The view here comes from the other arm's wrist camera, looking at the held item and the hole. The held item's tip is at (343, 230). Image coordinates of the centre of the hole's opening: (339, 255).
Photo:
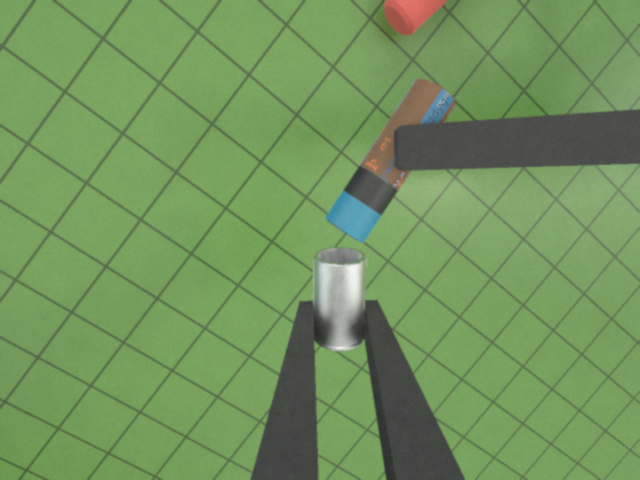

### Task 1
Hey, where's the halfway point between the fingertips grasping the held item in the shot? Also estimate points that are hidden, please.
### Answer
(388, 149)
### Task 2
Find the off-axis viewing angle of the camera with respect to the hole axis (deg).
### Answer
70
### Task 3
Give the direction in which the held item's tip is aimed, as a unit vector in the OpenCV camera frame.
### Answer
[-0.54, 0.83, 0.12]
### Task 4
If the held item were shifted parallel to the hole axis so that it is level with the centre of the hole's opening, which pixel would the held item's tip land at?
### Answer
(343, 269)
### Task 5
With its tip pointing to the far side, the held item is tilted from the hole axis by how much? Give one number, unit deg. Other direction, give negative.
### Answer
-12
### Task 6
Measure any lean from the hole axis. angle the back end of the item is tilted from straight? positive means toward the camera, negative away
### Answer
-12°
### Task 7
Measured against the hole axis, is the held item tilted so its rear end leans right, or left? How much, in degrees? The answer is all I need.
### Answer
33° right
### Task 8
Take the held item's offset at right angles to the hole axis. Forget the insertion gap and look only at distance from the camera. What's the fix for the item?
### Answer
Move it away from the camera.
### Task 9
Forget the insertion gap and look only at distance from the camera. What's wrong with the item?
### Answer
Too close to the camera.
